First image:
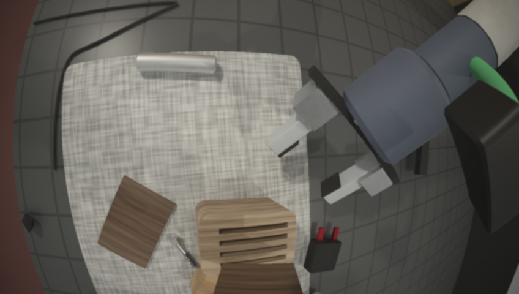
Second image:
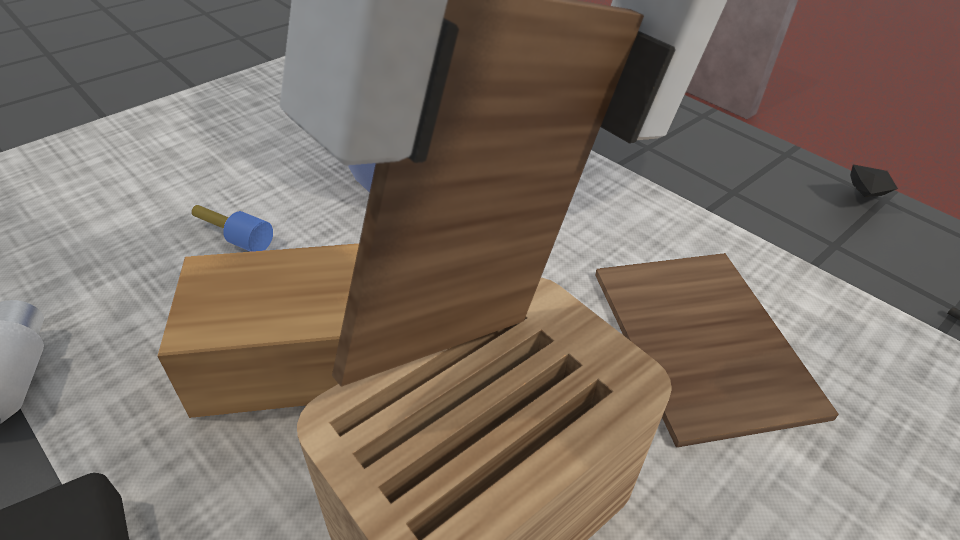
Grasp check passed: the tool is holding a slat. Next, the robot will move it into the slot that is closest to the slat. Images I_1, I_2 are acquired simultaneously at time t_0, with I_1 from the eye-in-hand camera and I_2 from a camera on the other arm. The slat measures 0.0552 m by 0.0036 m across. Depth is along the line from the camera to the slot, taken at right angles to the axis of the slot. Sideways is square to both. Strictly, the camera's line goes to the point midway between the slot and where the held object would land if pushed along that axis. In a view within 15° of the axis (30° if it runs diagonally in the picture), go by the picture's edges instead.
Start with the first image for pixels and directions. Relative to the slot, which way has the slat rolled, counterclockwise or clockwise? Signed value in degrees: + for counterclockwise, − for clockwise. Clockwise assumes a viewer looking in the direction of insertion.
0.4

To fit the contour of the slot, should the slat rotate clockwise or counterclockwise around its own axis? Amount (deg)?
Clockwise, 0.4°

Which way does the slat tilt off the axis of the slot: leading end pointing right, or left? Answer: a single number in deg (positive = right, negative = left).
15.8

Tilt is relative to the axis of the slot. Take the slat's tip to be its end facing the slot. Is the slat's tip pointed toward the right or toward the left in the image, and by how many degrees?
Toward the right, 15.8°

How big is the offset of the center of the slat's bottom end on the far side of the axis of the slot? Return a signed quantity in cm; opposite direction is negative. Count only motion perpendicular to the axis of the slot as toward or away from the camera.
-0.1

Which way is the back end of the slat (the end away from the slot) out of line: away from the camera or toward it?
Toward it

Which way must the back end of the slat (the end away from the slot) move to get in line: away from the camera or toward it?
Away from the camera
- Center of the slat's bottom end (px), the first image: [258, 265]
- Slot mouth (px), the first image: [255, 261]
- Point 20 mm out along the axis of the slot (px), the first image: [263, 273]
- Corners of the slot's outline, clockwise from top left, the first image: [220, 263], [286, 254], [286, 258], [220, 268]
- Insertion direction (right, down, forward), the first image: [-0.31, -0.01, 0.95]
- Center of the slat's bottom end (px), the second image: [439, 345]
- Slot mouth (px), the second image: [435, 365]
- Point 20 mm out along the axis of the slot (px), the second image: [433, 310]
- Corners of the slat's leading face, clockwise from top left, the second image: [331, 376], [514, 313], [523, 321], [340, 387]
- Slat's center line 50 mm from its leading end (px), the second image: [500, 150]
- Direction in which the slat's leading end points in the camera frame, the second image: [-0.27, 0.82, 0.51]
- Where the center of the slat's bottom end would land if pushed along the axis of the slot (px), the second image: [439, 368]
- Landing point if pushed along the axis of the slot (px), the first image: [254, 260]
